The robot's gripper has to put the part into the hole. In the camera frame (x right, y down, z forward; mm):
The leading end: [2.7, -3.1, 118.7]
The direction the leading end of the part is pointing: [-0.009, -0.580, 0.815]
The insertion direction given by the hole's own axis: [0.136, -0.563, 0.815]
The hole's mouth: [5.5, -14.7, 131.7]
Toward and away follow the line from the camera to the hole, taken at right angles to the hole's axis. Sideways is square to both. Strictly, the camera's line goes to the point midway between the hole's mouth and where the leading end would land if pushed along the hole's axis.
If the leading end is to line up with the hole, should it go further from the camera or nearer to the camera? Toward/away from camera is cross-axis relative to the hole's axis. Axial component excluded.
nearer
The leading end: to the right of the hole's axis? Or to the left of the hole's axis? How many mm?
left, 0.1 mm
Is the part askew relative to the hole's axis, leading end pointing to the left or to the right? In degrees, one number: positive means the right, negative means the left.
-8
